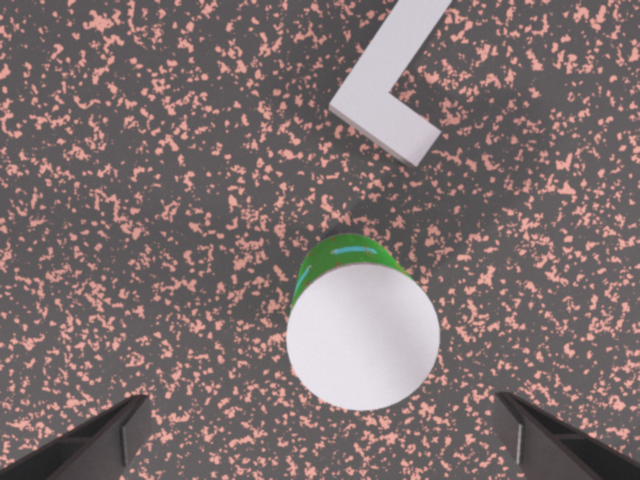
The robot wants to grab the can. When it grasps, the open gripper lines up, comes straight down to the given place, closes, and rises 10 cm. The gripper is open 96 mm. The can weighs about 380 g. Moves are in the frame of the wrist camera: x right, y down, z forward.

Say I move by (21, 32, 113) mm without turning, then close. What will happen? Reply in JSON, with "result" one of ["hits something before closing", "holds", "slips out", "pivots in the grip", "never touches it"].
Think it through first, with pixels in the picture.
Open fingertips: (272, 385) and (445, 383)
Their height above the table: 85 mm
Way in: clear.
The fingers overlap it by 25 mm from their tips.
They meet a corner or a slope.
That's too steep for friction to hold.
Answer: {"result": "slips out"}

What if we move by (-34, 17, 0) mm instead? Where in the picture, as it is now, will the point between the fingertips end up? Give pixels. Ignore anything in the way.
(201, 470)

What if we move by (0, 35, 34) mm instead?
(321, 470)

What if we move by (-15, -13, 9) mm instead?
(272, 356)
